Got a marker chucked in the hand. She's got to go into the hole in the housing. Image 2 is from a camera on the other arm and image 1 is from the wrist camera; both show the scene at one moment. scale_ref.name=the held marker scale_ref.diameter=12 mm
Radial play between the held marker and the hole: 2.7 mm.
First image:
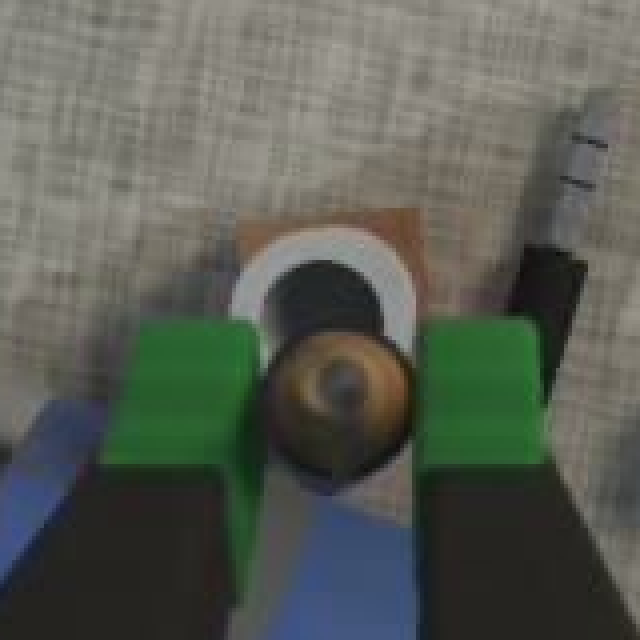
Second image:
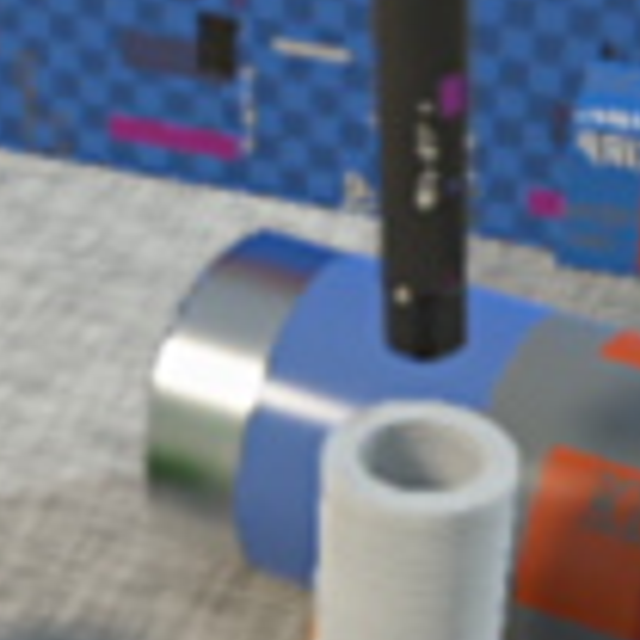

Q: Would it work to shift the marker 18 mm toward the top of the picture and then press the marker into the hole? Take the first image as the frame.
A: Not yet. Tilt the marker's tail end 4 degrees to the left and 10 degrees toward the bottom of the picture, pivoting on its leading end. Then make that move, and guide it straight in.
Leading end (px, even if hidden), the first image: (328, 452)
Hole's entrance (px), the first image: (322, 321)
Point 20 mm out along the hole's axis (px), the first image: (312, 332)
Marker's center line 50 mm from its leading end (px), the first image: (331, 435)
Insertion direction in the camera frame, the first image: [-0.06, -0.15, 0.99]
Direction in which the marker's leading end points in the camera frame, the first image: [-0.12, 0.03, 0.99]
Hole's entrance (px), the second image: (421, 455)
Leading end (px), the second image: (425, 339)
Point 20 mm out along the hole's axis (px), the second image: (431, 326)
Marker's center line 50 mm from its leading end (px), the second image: (420, 27)
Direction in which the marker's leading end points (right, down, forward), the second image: [0.02, 0.71, 0.70]
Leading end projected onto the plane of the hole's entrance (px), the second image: (421, 384)
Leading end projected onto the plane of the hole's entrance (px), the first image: (331, 444)
